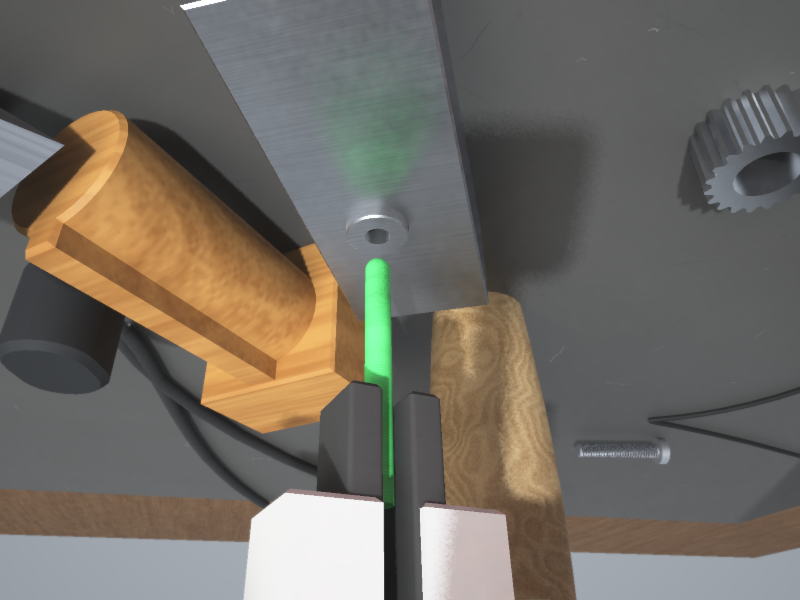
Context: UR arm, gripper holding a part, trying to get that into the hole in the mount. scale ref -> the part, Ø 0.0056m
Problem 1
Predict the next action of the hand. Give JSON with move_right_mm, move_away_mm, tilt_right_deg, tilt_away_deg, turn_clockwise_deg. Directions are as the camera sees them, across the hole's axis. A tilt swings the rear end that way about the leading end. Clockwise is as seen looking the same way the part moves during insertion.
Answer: {"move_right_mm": 0.0, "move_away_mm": 0.0, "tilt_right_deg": 0, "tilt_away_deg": 0, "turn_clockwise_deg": 0}
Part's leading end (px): (377, 260)
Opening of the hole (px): (377, 236)
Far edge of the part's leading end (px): (377, 263)
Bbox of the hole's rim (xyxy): [365, 228, 390, 244]
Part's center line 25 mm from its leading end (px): (378, 360)
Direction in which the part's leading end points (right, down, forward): [-0.02, -0.85, 0.52]
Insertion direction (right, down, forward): [-0.02, -0.85, 0.52]
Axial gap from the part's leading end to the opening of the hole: 7 mm
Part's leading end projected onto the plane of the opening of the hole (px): (377, 236)
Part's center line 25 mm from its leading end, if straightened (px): (377, 360)
